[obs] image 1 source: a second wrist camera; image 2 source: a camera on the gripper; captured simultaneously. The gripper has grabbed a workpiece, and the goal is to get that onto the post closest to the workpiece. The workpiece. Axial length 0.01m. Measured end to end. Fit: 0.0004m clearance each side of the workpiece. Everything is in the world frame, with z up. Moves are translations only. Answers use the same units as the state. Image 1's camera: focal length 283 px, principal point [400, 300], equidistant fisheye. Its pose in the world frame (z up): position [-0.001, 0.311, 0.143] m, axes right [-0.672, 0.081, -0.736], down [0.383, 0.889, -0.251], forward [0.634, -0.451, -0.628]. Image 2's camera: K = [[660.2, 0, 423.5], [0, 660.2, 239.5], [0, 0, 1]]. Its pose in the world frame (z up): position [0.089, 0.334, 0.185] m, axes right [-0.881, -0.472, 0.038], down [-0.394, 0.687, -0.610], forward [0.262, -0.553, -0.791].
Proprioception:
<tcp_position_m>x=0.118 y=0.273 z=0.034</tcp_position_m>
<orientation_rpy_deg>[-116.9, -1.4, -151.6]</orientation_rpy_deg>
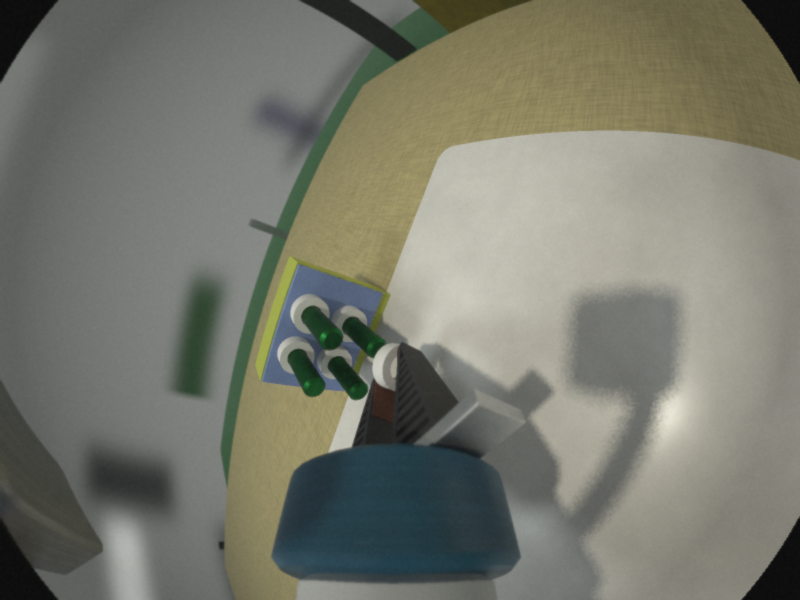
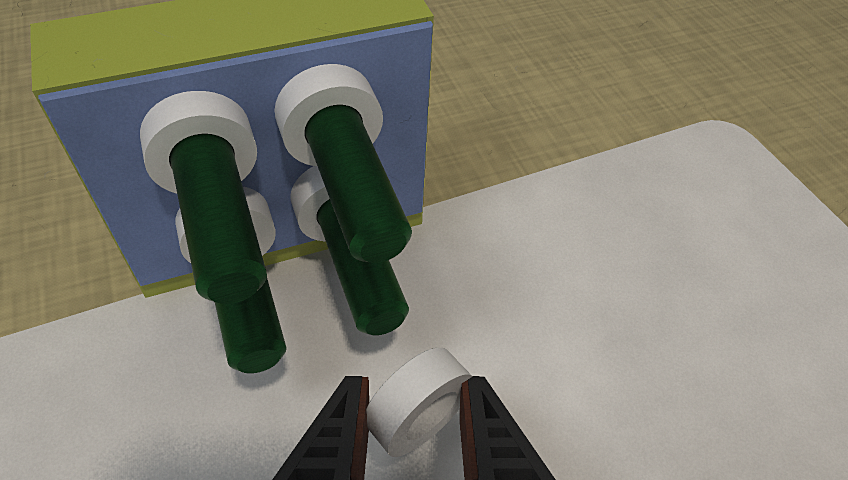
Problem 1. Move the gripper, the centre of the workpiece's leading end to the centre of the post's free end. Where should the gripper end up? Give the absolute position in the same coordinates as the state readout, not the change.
x=0.133 y=0.259 z=0.031
